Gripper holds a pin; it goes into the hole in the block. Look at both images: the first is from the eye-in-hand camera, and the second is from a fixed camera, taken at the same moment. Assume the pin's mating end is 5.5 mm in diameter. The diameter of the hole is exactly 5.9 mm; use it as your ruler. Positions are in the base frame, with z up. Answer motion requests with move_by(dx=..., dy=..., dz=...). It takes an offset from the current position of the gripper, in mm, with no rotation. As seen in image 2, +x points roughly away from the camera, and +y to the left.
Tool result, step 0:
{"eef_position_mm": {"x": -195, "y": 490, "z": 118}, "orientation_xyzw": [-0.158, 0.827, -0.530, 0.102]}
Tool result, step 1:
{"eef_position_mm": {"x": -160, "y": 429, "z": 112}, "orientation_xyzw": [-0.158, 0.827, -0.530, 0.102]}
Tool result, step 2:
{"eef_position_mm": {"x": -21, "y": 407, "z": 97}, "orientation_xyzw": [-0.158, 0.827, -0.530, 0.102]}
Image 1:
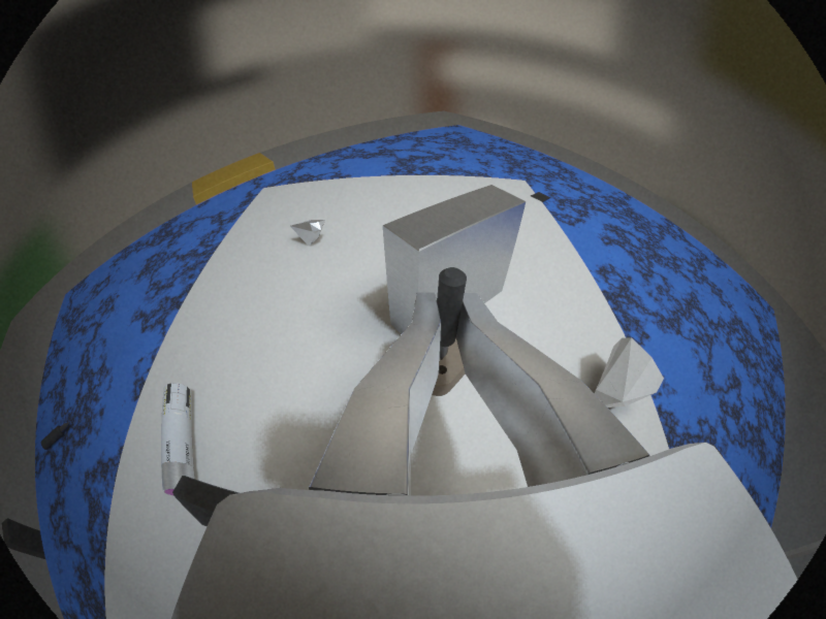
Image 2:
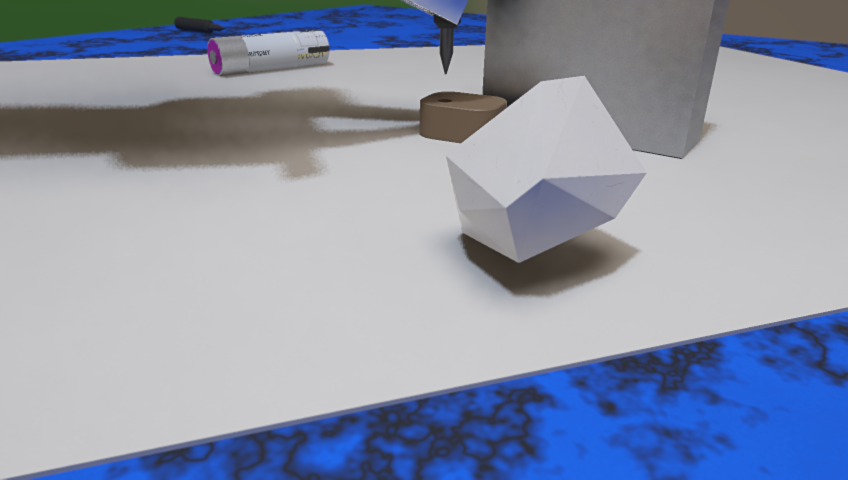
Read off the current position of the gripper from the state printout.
{"x": -21, "y": 407, "z": 97}
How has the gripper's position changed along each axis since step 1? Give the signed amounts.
{"x": 139, "y": -22, "z": -15}
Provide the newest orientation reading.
[-0.158, 0.827, -0.530, 0.102]
